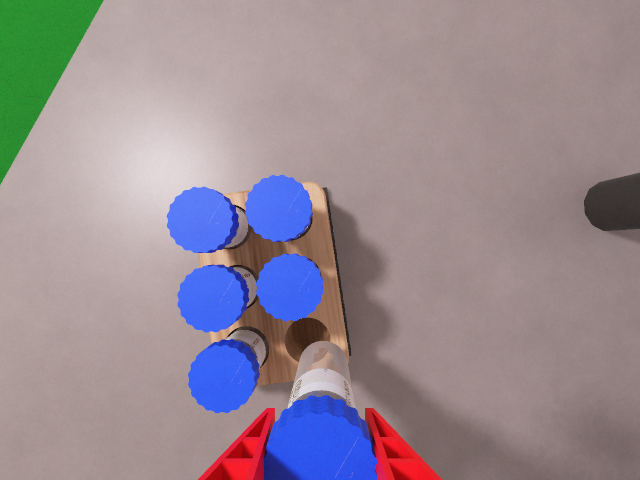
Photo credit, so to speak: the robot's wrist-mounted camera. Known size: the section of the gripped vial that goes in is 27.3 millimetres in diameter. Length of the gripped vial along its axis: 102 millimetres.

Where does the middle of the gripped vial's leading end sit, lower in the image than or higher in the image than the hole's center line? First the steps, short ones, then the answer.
Tip at (323, 364), hole at (307, 340)
Gap along the axis ≈ 31.7 mm
Pushed straight in, it lands at (324, 349)
Its miss has a component of 9.0 px down in the image
Scale that way ≈ 1.55 px/mm
Offset = 9.0 / 1.55 = 5.8 mm
Answer: Lower
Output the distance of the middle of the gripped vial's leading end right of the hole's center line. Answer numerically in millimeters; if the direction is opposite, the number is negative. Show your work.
Tip at (323, 364), hole at (307, 340)
Gap along the axis ≈ 31.7 mm
Pushed straight in, it lands at (324, 349)
Its miss has a component of 16.5 px right
Scale that way ≈ 1.54 px/mm
Offset = 16.5 / 1.54 = 10.7 mm
Answer: 10.7
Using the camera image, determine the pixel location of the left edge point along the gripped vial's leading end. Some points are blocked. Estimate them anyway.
(301, 364)
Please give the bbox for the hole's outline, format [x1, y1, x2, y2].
[284, 317, 330, 363]
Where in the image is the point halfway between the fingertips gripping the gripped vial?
(319, 430)
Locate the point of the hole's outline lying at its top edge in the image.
(307, 317)
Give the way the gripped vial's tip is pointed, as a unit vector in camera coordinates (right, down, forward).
[0.02, 0.03, 1.00]
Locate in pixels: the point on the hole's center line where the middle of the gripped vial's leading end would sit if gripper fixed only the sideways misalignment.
(304, 354)
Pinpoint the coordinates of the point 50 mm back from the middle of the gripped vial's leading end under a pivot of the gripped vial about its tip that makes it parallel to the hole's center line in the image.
(321, 400)
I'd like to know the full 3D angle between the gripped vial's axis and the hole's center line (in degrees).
0 deg
